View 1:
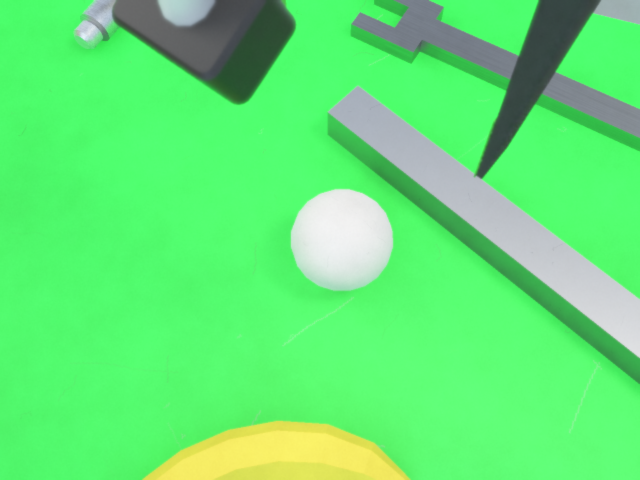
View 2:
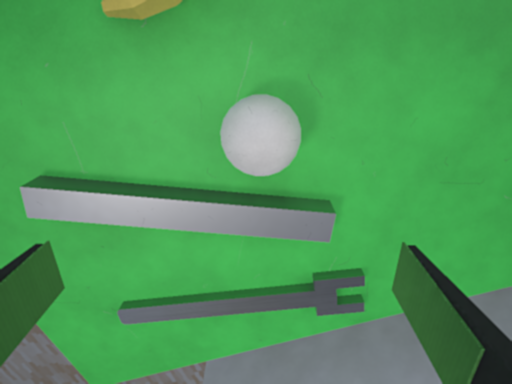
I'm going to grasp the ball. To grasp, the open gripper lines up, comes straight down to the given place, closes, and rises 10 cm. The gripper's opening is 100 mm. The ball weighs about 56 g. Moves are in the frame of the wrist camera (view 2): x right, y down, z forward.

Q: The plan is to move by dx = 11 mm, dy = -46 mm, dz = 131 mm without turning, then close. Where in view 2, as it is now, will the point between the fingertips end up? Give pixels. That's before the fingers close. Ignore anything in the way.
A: (259, 158)

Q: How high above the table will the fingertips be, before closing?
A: 33 mm

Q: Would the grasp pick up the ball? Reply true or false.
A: true
